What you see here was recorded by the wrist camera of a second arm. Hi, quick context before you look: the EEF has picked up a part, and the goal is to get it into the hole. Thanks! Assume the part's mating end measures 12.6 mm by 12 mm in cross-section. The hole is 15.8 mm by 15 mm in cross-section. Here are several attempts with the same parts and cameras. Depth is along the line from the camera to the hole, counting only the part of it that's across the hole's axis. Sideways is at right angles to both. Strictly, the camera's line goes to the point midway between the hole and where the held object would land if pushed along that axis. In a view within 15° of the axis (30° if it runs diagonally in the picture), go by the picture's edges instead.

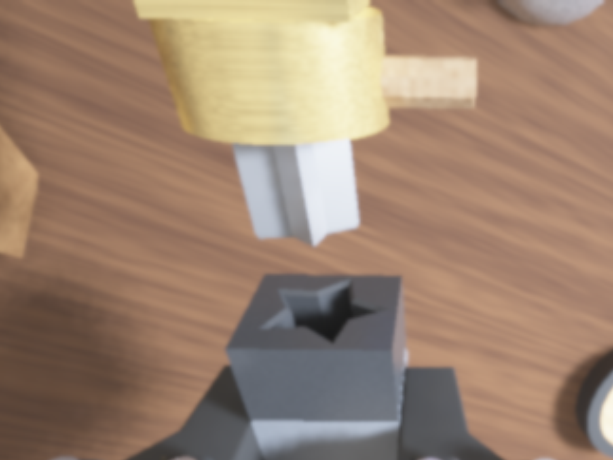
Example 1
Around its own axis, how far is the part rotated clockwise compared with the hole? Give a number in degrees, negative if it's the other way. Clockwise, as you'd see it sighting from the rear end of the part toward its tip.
0
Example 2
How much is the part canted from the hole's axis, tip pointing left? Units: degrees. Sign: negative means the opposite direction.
0
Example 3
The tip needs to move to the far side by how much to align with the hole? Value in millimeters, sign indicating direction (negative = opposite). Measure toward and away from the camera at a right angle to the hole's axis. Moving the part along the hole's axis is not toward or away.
0
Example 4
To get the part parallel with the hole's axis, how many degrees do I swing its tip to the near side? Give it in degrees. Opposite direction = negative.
0

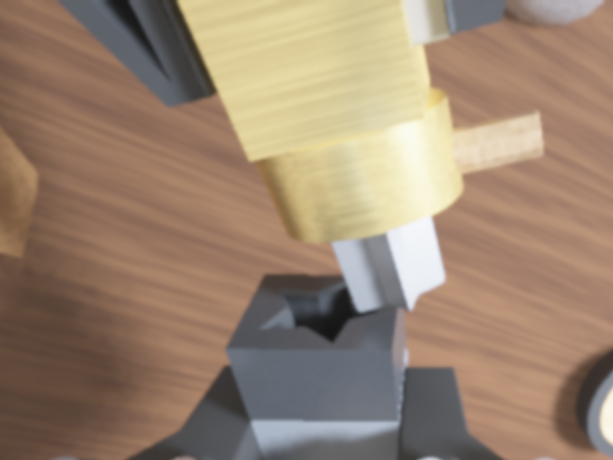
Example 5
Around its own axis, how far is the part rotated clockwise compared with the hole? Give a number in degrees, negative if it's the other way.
0
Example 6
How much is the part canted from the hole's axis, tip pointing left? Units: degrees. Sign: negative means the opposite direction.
-12
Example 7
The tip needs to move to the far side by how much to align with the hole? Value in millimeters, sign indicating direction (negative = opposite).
3

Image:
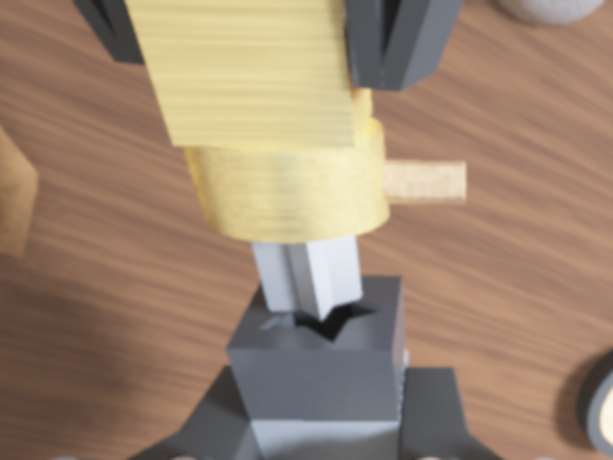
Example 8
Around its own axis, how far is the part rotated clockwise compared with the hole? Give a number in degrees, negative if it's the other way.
0
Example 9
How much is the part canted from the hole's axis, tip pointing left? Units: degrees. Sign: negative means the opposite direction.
0
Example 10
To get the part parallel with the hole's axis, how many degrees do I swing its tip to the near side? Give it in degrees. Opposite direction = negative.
0

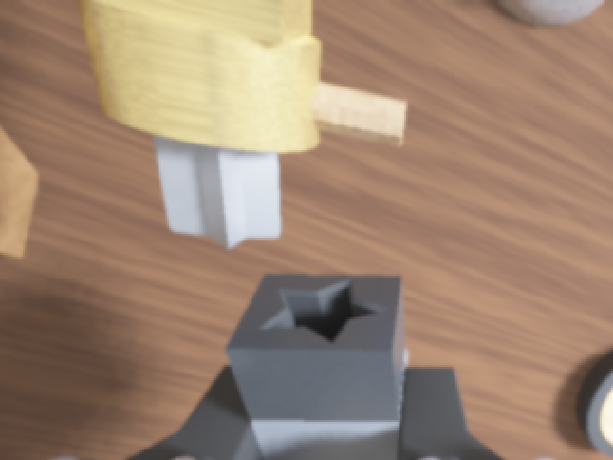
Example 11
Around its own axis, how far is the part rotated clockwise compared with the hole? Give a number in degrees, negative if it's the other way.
-1
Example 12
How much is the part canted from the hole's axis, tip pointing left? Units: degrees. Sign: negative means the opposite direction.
10
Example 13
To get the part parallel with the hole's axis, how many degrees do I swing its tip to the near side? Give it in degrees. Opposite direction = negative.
0

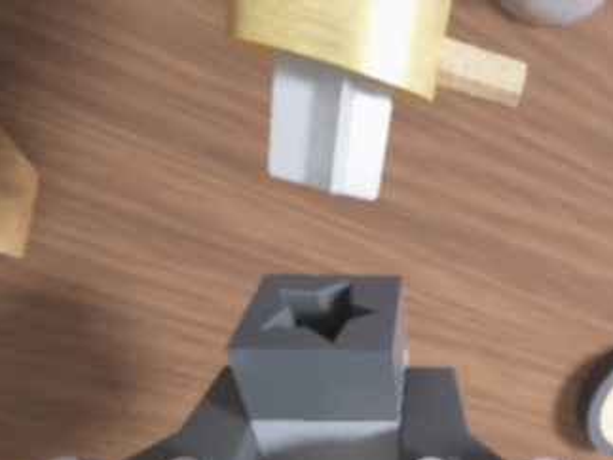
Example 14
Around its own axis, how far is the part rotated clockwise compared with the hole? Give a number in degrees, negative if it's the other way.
0
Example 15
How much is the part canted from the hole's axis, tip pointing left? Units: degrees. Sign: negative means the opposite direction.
16
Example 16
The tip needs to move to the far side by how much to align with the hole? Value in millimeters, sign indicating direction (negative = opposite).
0
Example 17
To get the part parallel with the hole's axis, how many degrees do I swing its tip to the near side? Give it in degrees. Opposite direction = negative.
-14

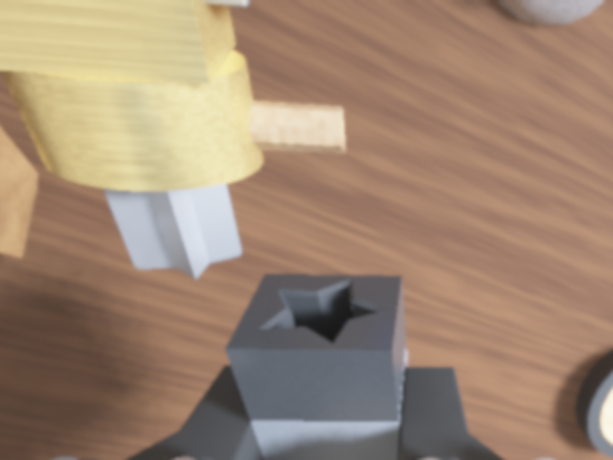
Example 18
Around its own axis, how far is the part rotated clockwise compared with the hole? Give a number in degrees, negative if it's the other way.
-7
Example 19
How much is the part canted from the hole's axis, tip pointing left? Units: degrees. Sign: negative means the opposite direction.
3
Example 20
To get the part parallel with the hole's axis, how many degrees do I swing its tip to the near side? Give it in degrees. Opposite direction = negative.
4

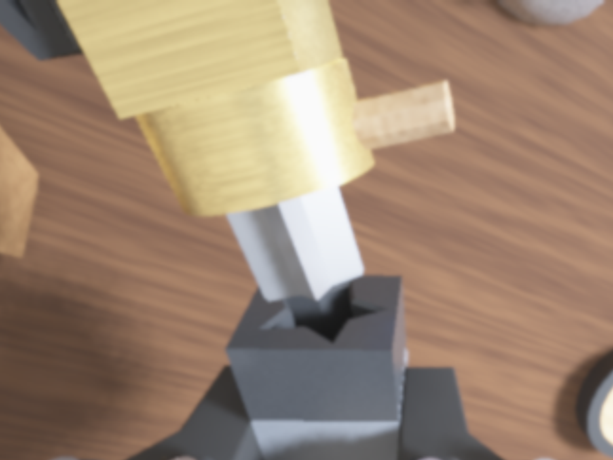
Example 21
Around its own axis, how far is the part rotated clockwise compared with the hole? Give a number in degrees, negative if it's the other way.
4
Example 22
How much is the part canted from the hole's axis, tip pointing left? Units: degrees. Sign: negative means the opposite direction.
-10
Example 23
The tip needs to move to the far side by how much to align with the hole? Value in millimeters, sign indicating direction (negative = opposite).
5
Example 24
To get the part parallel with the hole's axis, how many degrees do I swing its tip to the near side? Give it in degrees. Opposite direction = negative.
-7

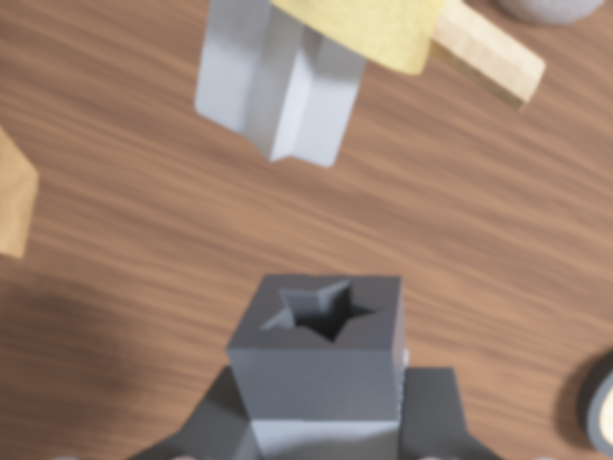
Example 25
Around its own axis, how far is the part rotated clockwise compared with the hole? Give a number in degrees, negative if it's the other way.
1
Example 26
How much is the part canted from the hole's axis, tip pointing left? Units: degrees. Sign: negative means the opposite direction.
26
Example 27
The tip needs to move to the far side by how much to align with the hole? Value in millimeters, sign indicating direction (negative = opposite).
9
